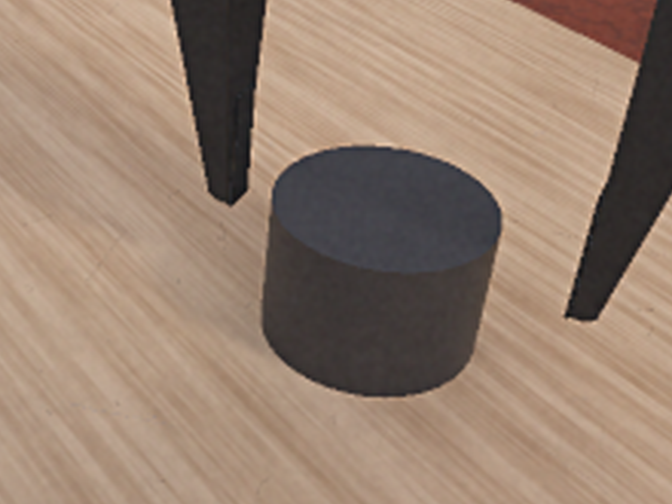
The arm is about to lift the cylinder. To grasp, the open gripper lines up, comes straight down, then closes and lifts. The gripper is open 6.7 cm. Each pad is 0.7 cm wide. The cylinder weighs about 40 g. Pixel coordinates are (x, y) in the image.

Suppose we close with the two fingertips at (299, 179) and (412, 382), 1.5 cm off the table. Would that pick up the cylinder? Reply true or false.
true
